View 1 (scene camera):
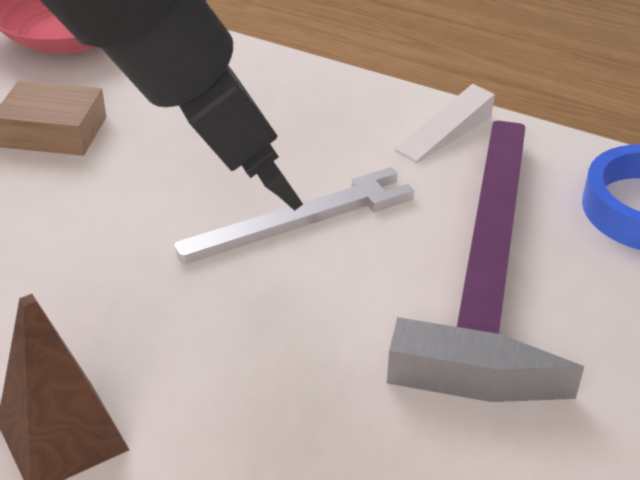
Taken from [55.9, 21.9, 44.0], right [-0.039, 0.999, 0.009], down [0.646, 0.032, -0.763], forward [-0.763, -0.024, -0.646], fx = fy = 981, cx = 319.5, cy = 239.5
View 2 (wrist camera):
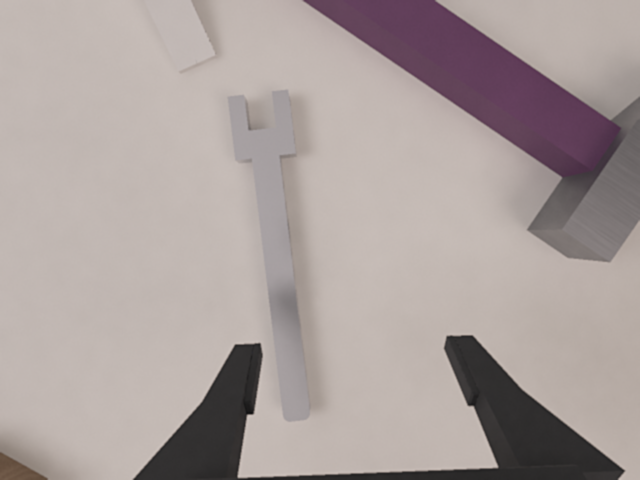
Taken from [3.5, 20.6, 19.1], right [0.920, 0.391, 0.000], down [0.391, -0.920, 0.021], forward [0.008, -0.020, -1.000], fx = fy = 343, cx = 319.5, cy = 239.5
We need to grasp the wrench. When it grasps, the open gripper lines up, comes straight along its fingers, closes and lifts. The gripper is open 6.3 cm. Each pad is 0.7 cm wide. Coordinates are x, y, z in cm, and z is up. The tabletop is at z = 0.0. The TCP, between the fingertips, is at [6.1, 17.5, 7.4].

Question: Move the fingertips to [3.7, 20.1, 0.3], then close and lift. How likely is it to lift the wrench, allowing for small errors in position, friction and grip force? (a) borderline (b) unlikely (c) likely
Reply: a

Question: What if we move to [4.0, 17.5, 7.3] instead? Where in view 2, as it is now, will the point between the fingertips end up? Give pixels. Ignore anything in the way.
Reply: [297, 320]

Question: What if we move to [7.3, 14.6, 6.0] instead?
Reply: [348, 411]

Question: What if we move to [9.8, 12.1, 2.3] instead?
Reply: [370, 438]

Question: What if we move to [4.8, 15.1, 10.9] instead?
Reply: [278, 456]

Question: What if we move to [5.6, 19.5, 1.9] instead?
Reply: [348, 267]

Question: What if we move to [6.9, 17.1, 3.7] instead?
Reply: [358, 331]
